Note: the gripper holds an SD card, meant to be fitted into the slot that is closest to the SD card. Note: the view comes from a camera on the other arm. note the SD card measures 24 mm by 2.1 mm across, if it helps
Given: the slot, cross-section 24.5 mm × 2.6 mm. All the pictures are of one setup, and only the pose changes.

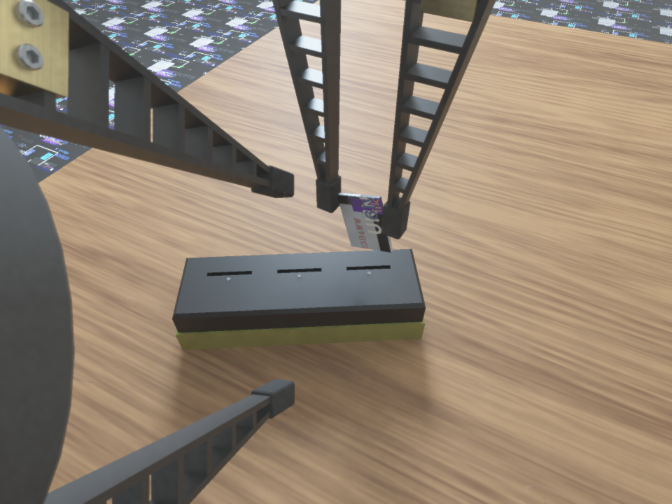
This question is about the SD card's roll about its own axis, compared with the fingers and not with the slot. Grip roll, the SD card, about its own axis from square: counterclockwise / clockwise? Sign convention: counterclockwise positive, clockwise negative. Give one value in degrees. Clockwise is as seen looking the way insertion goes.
0
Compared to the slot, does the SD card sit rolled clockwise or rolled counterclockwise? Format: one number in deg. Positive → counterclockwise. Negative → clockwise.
-34
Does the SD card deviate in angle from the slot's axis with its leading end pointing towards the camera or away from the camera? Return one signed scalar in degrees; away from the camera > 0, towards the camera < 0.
-10
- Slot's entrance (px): (368, 267)
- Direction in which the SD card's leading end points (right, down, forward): [0.24, 0.79, 0.56]

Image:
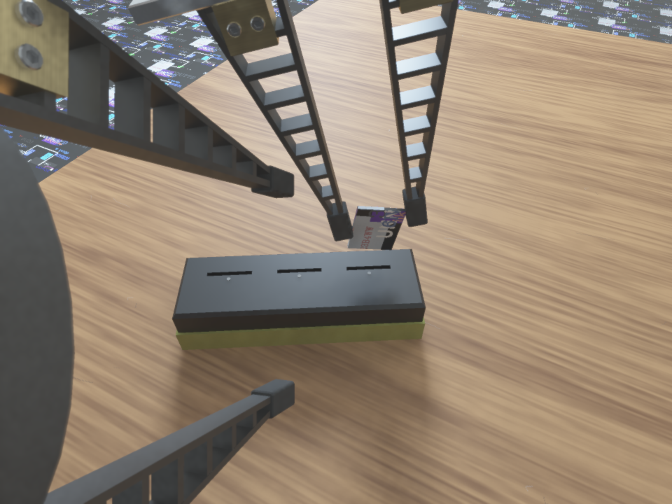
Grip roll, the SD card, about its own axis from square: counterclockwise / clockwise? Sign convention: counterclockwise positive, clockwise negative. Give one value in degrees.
-2
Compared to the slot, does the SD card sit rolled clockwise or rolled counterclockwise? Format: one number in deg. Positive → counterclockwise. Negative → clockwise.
0
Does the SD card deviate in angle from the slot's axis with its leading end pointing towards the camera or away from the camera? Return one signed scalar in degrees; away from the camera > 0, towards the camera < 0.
+7
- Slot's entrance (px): (368, 267)
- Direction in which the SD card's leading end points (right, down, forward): [-0.13, 0.58, 0.80]

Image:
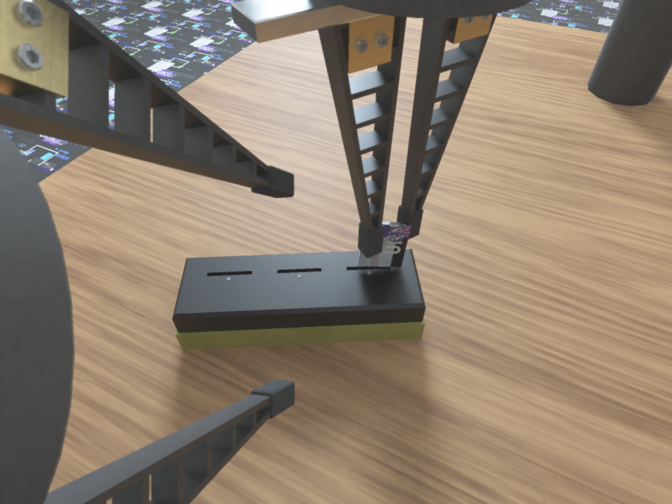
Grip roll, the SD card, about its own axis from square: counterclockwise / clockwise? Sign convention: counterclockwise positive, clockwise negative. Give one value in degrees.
-31
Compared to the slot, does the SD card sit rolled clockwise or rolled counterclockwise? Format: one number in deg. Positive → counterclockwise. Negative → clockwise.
-2
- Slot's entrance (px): (368, 267)
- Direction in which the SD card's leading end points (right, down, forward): [-0.06, 0.68, 0.73]

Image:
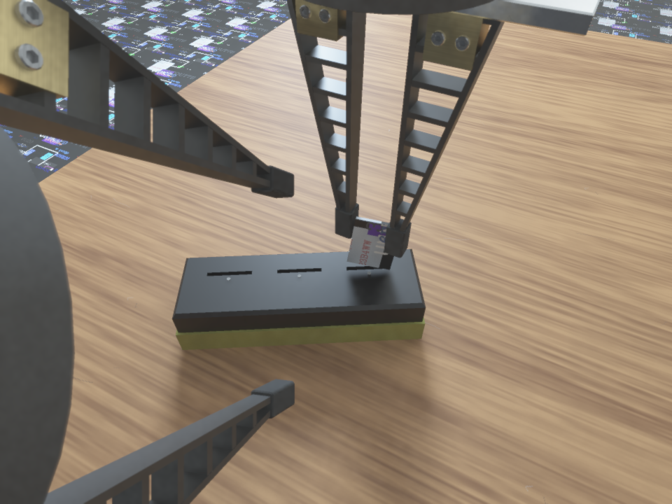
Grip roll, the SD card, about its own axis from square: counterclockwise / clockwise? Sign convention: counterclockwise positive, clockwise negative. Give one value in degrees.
+20
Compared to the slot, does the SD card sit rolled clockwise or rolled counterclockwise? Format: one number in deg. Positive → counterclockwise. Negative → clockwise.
-12
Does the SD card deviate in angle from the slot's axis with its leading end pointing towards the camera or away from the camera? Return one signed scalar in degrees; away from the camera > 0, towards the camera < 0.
-1
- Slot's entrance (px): (368, 267)
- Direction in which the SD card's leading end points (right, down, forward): [-0.12, 0.68, 0.72]

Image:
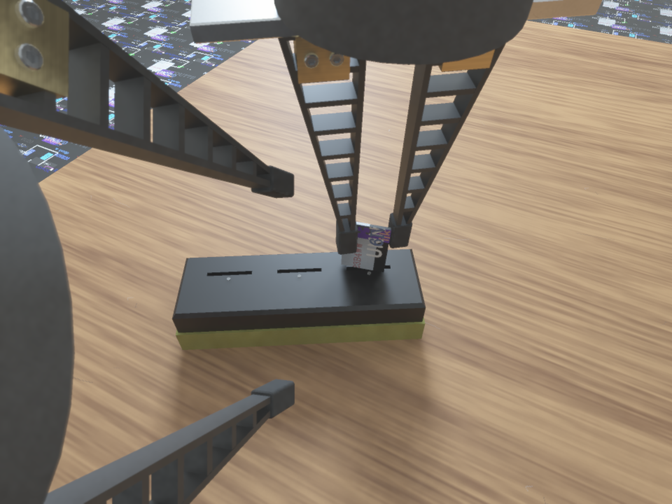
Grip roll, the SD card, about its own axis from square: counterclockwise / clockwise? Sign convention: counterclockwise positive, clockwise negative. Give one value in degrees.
-21
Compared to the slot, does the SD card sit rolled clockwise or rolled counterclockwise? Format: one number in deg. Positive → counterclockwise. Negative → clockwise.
-15
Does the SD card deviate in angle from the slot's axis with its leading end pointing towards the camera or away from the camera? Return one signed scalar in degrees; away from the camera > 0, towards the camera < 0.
0
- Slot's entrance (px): (368, 267)
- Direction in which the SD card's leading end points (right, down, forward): [-0.04, 0.69, 0.72]

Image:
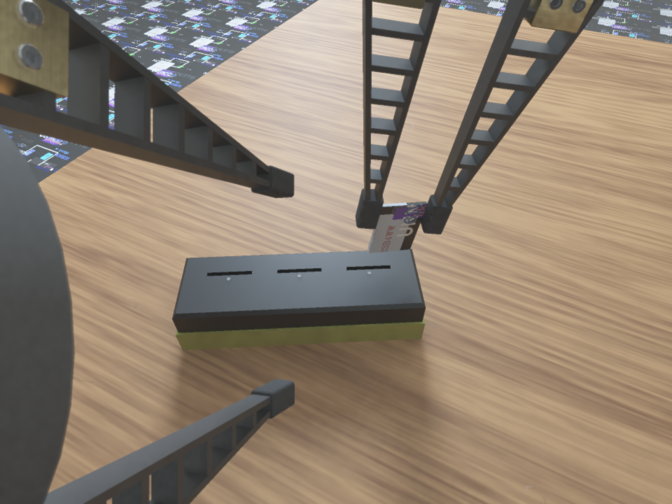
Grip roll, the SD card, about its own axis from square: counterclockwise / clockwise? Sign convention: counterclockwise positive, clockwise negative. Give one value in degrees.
+12
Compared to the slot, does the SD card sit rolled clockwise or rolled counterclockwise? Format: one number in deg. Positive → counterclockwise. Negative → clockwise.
+12
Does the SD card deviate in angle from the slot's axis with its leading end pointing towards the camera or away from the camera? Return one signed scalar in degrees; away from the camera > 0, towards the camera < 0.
-2
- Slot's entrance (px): (368, 267)
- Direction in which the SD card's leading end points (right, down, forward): [-0.16, 0.69, 0.71]

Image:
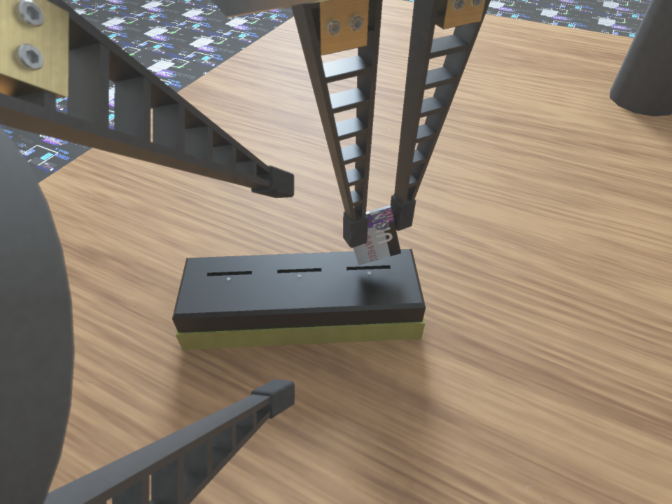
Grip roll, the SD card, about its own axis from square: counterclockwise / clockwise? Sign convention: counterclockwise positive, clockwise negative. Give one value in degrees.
-20
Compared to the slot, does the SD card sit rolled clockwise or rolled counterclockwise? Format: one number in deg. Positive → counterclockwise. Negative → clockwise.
+5
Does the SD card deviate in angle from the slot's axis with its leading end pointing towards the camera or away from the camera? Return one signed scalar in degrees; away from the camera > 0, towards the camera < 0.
-3
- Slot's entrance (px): (368, 267)
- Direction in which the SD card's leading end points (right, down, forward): [0.25, 0.72, 0.64]

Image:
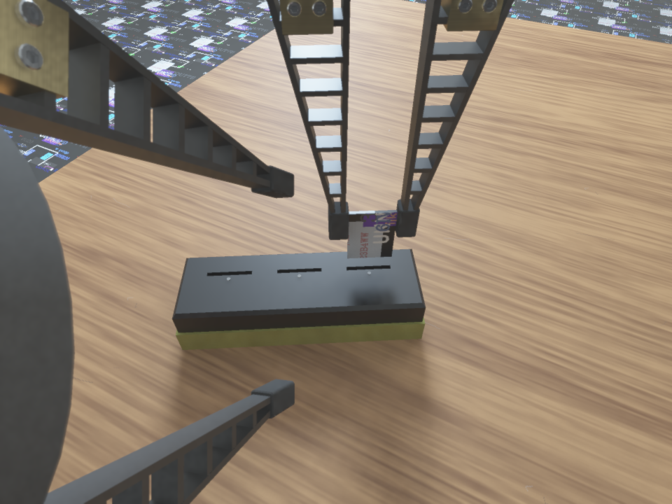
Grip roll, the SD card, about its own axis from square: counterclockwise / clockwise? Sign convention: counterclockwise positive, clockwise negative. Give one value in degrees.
0
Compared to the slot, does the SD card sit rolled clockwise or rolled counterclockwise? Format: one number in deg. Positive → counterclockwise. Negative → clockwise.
0
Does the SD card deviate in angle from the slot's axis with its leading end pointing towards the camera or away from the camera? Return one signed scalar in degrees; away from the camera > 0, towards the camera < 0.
0
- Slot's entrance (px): (368, 267)
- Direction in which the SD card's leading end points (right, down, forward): [0.00, 0.69, 0.73]
